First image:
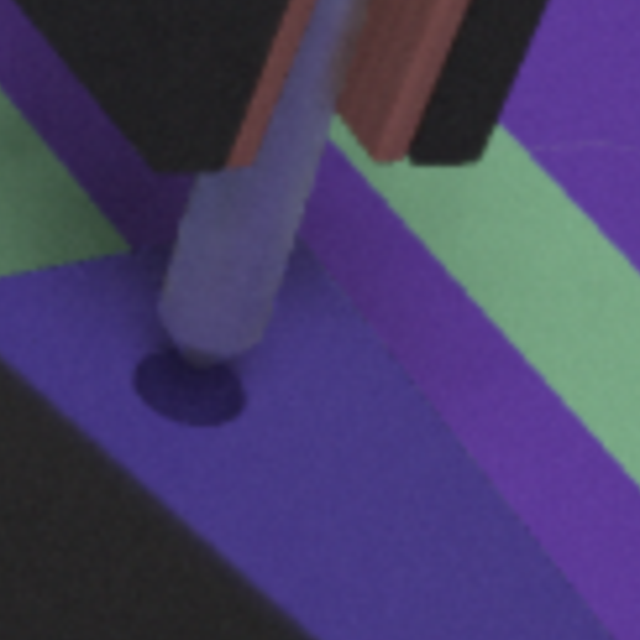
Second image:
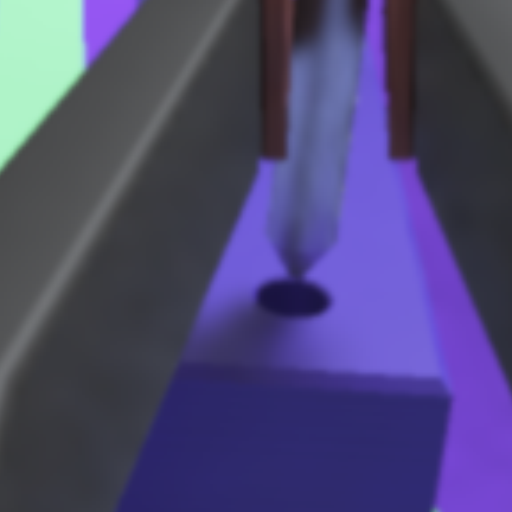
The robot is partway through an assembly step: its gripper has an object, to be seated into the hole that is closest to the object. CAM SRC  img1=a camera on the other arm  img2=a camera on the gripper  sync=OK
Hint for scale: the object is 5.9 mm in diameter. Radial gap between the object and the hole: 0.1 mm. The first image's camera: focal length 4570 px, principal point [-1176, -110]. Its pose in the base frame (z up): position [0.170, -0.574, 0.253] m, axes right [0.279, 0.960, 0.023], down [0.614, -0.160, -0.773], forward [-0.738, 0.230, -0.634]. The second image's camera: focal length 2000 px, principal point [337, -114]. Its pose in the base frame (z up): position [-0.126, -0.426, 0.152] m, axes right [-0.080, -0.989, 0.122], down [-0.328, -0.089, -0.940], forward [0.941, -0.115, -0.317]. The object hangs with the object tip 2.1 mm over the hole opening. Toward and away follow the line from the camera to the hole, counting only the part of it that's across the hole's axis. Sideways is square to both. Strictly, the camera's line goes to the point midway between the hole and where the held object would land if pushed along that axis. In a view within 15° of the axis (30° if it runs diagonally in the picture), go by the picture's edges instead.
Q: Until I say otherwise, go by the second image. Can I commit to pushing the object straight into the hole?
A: Yes. It's lined up and straight, so slide it straight in.
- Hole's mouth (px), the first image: [189, 384]
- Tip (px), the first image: [198, 359]
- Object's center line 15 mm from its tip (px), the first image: [257, 167]
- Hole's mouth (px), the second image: [292, 296]
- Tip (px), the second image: [296, 273]
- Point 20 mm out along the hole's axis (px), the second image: [321, 74]
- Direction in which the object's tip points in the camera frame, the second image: [-0.12, 0.94, 0.31]
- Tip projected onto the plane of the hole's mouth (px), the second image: [293, 295]
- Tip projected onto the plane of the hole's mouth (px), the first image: [190, 385]
